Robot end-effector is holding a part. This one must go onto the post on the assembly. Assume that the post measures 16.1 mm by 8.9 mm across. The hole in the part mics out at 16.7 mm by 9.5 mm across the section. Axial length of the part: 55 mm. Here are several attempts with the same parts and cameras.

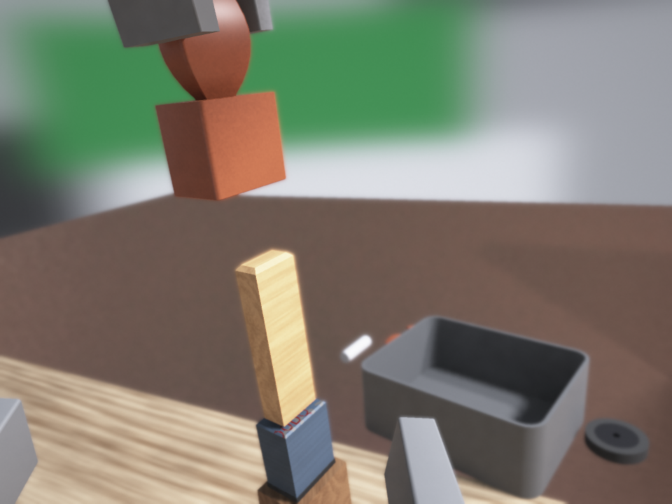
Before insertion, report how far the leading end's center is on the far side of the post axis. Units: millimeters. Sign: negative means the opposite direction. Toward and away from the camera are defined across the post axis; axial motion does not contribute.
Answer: 5.5
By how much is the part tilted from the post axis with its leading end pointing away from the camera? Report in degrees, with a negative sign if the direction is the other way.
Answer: -1
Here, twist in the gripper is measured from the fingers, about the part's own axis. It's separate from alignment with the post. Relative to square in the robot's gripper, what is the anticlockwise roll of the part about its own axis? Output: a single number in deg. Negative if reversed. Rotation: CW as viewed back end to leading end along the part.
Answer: -20
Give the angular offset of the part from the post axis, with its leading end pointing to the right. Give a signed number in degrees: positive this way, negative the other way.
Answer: -1
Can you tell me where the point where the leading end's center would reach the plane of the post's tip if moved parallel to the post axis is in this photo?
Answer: (245, 255)
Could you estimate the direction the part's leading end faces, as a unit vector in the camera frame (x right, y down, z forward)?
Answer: [0.10, 0.93, 0.34]

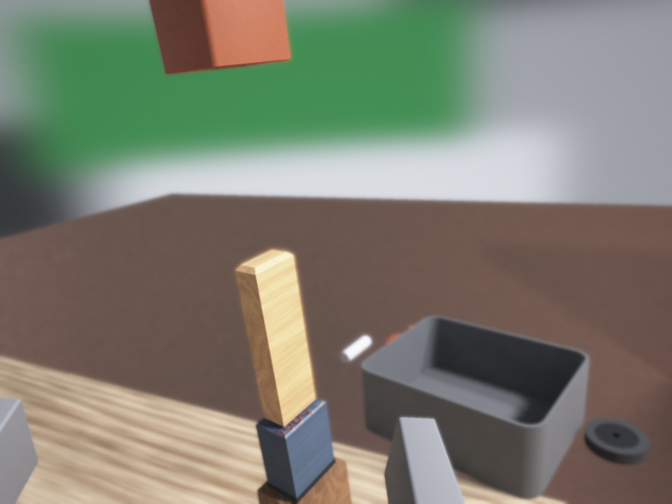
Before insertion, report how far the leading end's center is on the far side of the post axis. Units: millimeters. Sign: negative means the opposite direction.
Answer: 0.0
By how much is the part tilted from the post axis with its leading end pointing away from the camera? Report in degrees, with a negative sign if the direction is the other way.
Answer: 0
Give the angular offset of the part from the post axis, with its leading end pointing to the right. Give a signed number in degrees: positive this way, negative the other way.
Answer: 0
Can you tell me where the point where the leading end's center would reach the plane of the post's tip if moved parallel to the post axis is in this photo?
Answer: (263, 258)
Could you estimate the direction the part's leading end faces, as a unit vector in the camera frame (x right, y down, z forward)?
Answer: [0.11, 0.93, 0.36]

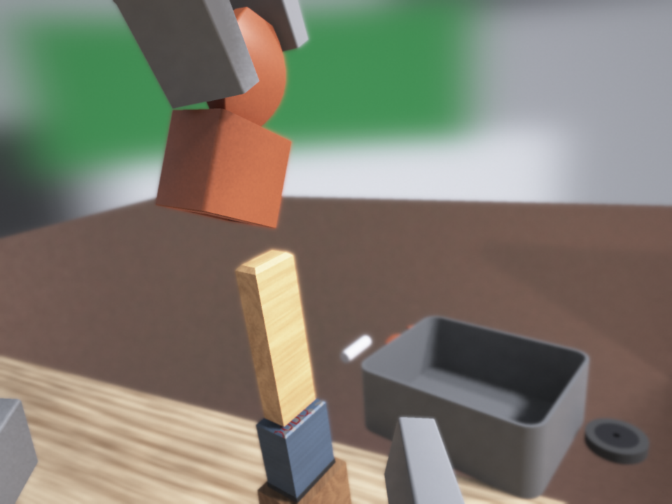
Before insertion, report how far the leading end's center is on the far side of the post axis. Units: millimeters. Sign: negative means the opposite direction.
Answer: -7.0
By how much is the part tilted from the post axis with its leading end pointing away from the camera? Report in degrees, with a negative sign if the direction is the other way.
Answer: -18
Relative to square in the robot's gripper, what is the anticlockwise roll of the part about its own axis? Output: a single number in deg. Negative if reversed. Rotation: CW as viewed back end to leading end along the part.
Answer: -19
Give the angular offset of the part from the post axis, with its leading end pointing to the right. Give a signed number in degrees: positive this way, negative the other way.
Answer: -21
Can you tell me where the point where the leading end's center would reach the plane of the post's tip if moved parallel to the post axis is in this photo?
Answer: (229, 273)
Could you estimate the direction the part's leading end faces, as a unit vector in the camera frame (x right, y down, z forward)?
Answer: [-0.18, 0.98, 0.00]

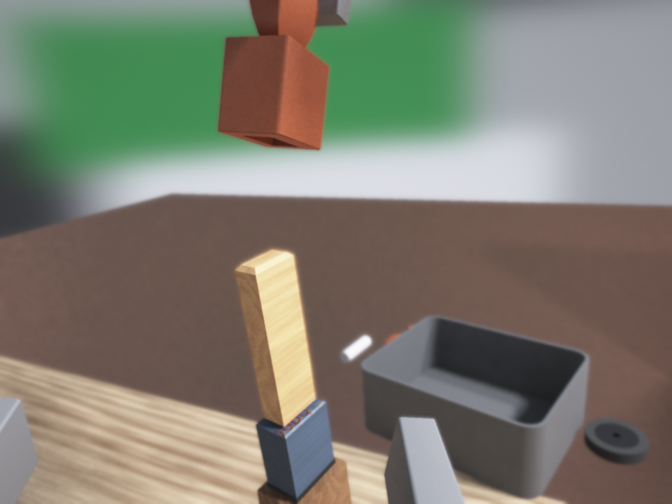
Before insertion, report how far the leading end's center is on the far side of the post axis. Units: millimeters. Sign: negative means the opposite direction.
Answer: 7.6
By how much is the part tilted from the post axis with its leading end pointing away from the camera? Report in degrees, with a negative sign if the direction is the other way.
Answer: -14
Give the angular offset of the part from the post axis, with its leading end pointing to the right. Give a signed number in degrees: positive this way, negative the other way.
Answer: -15
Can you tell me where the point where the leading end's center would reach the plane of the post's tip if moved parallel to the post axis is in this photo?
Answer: (288, 246)
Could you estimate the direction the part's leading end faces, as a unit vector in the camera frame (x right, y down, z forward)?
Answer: [-0.11, 0.99, 0.09]

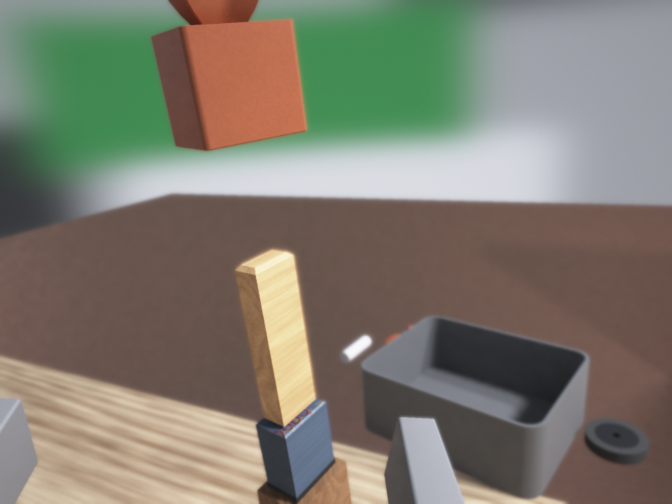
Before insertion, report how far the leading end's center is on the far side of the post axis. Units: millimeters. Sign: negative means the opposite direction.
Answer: -13.8
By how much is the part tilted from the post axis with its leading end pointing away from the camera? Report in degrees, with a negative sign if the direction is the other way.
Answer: 0
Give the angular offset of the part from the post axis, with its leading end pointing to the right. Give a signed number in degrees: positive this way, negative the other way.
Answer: 0
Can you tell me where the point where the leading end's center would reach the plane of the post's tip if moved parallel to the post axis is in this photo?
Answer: (265, 275)
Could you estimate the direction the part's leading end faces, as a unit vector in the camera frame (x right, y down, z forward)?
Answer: [0.11, 0.93, 0.36]

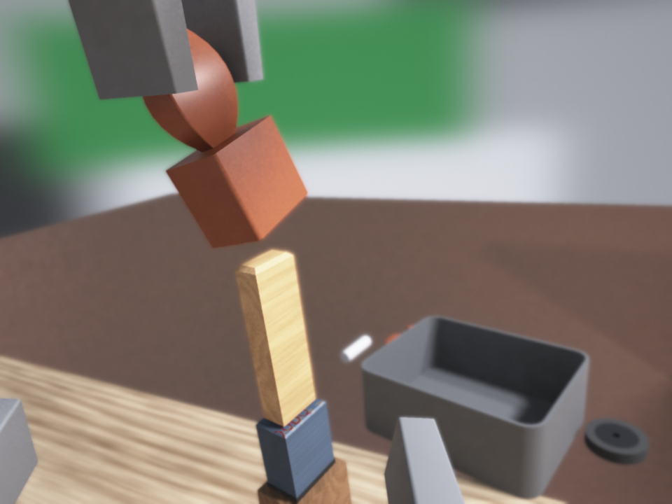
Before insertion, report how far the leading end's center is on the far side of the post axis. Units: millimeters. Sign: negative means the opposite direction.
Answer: 1.0
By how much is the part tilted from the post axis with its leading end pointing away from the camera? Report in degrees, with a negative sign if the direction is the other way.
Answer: 2
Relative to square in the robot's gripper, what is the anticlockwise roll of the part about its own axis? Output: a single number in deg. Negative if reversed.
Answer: -12
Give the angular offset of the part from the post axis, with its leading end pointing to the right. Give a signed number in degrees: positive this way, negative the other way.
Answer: 18
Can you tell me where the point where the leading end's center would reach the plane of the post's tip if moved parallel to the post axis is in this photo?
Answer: (268, 256)
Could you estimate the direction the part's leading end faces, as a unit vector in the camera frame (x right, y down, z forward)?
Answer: [0.40, 0.82, 0.41]
